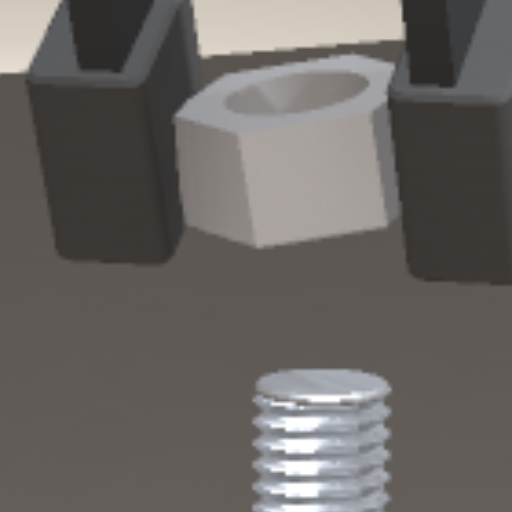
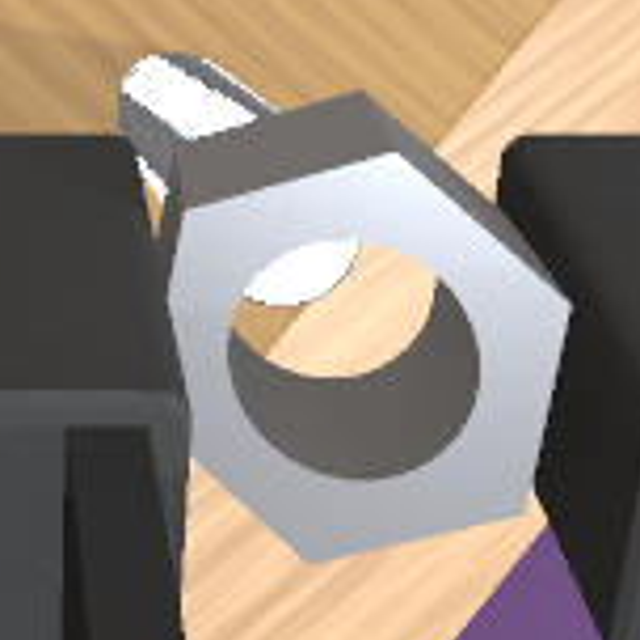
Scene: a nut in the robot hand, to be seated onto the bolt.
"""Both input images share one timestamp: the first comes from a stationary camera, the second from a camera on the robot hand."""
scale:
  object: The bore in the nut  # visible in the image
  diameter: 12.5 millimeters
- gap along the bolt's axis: 0.0152 m
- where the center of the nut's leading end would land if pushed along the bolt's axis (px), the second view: (264, 210)
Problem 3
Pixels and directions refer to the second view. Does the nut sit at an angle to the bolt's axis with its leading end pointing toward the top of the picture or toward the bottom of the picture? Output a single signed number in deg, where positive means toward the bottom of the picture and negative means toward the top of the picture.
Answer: -9
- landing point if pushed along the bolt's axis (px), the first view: (312, 379)
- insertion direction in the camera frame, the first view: [-0.01, 0.99, 0.17]
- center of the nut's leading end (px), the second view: (322, 272)
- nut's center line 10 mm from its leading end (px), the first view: (296, 95)
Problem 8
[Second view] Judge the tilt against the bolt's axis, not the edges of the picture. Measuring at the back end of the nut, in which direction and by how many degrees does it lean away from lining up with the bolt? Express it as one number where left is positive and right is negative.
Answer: +7°
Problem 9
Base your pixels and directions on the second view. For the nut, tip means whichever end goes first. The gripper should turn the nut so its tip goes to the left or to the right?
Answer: So the tip goes to the left.
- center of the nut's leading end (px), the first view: (314, 206)
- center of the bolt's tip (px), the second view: (279, 220)
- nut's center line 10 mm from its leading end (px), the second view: (351, 358)
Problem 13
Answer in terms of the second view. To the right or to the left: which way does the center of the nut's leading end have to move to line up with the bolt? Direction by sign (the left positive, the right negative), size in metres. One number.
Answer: -0.0010
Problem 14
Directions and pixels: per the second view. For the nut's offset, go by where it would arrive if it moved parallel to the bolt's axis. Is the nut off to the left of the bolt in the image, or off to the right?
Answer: It's off to the left.
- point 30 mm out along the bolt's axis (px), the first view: (324, 35)
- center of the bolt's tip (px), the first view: (321, 381)
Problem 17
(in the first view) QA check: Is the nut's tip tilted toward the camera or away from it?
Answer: The tip is tilted 7° away from the camera.
